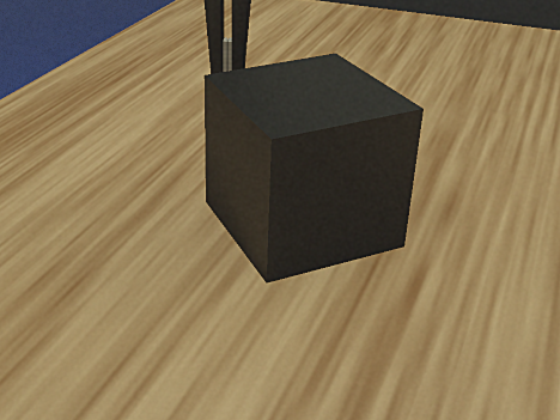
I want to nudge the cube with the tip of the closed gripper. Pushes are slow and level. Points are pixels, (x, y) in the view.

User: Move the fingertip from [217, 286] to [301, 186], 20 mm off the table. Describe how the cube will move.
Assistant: It slides, and turns counterclockwise by about 10° (seen from above).
